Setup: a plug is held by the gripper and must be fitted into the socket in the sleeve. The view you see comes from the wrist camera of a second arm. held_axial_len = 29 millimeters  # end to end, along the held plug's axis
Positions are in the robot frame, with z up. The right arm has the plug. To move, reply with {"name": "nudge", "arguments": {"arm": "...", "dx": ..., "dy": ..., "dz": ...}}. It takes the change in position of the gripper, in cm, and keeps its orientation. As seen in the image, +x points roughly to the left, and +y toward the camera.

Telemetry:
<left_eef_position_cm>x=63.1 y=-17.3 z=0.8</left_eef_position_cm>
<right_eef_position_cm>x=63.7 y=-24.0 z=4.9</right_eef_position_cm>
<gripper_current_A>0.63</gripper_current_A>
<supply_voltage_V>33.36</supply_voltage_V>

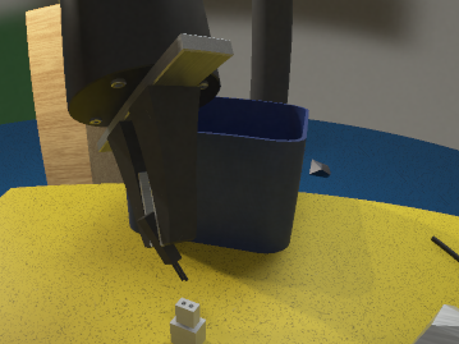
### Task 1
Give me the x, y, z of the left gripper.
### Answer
x=63.1 y=-17.3 z=0.8

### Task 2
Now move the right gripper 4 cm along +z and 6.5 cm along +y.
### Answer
{"name": "nudge", "arguments": {"arm": "right", "dx": 0.0, "dy": 6.5, "dz": 4.0}}
